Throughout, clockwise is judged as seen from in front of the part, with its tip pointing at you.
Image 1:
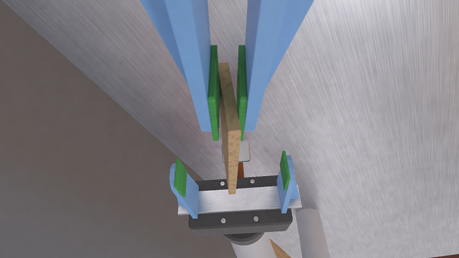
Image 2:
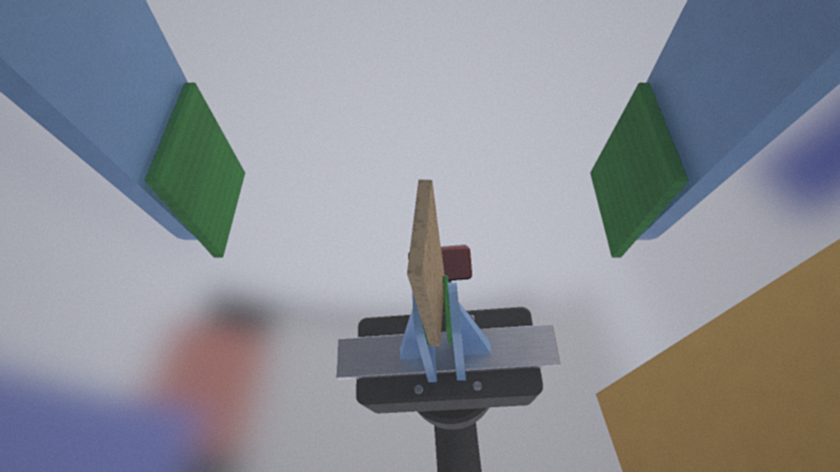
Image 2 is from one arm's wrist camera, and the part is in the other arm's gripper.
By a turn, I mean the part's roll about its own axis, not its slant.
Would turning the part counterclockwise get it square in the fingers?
Yes
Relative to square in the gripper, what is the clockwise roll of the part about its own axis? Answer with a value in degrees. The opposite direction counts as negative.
8
